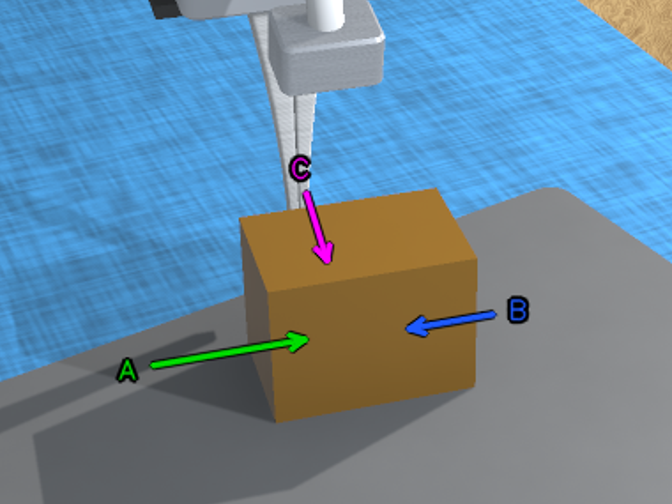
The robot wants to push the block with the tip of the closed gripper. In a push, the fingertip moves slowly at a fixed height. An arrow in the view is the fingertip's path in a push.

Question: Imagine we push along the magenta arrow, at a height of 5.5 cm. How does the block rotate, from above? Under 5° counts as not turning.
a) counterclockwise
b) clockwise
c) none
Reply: a
